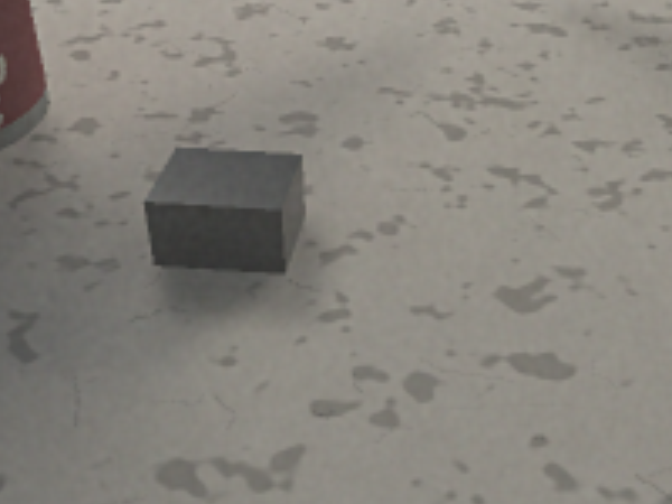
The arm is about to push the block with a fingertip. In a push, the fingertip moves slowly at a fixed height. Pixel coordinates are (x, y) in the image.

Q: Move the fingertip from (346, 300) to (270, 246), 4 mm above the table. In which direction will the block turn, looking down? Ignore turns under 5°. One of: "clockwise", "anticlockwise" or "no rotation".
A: no rotation
